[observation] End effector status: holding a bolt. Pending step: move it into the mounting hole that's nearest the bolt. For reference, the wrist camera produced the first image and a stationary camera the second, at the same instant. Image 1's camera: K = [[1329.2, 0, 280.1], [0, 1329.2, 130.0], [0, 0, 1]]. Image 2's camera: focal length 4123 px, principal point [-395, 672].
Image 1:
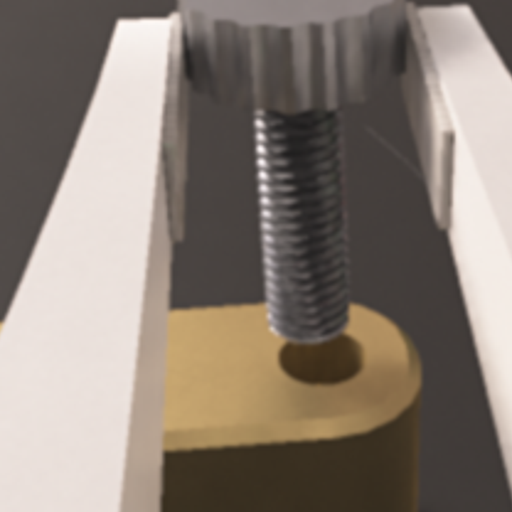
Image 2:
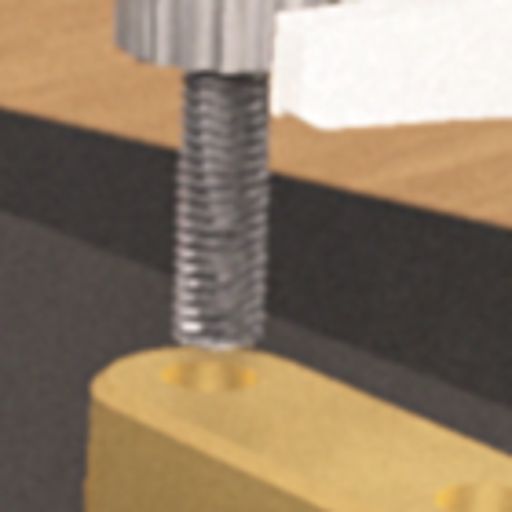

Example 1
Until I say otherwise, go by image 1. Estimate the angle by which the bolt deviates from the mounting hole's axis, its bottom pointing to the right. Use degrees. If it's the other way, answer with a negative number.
1
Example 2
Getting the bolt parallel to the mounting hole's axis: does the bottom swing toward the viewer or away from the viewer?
Away
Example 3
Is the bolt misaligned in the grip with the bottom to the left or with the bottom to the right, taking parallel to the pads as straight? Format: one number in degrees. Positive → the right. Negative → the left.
1
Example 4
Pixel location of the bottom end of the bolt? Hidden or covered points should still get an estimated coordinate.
[309, 322]
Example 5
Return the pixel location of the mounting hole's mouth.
[322, 356]
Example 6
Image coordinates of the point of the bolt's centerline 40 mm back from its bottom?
[292, 7]
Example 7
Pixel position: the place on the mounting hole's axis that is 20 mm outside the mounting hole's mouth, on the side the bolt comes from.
[319, 217]
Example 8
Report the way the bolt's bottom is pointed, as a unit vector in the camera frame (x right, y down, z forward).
[0.05, 0.90, 0.44]
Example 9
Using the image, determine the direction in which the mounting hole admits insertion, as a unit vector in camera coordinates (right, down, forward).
[0.03, 0.88, 0.48]
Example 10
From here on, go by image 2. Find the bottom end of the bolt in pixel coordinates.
[218, 336]
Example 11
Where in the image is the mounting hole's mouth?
[209, 376]
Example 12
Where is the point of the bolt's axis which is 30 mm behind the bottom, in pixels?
[227, 70]
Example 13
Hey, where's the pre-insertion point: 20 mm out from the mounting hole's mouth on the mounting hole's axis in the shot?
[220, 200]
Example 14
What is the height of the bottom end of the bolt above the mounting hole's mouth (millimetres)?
5.1 mm
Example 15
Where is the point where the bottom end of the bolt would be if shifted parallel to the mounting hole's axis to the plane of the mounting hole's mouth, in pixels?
[215, 380]
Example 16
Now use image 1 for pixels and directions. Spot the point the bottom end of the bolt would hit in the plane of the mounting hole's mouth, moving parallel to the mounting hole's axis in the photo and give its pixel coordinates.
[310, 356]
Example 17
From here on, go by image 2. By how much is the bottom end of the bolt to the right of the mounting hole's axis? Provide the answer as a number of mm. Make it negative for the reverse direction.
0.7
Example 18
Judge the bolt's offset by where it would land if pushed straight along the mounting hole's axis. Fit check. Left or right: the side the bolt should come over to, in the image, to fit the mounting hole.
Left
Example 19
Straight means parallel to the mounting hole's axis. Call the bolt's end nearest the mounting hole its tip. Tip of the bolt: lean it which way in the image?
Left
